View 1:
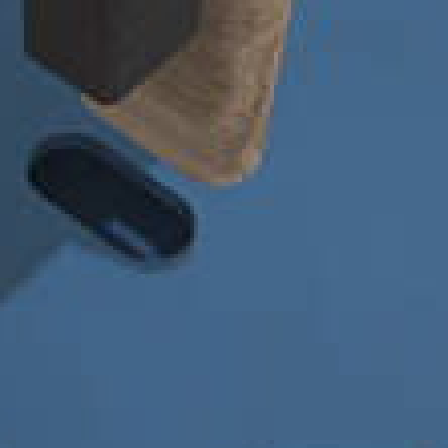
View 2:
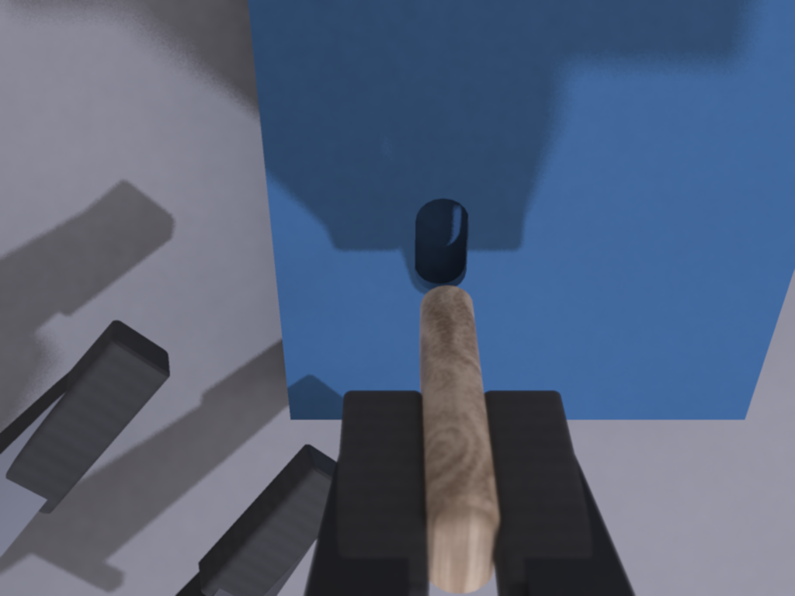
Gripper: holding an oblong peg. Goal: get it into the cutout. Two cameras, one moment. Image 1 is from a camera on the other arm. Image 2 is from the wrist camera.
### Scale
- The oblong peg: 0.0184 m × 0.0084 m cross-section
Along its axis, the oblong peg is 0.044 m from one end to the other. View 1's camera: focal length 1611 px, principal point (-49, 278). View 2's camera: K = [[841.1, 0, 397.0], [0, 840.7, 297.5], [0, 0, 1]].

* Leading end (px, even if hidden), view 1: (168, 123)
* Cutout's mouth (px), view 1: (109, 195)
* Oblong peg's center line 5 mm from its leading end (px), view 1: (173, 86)
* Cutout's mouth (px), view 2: (441, 246)
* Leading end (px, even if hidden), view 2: (445, 328)
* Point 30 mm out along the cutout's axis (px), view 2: (450, 356)
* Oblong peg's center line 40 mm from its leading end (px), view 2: (460, 525)
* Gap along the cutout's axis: 16 mm
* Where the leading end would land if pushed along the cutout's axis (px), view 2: (441, 275)
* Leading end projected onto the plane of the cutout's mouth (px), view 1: (157, 227)
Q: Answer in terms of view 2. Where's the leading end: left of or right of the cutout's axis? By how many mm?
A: 0 mm
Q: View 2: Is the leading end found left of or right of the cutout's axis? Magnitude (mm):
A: 0 mm
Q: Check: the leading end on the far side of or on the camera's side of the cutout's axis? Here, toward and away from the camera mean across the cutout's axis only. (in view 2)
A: Far side
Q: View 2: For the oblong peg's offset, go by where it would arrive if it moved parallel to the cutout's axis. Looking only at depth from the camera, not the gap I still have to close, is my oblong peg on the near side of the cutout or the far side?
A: It's on the far side.
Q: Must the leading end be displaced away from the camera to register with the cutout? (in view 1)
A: Yes
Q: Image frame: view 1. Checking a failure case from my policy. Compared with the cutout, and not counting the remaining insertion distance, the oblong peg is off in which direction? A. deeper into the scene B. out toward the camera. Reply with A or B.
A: B
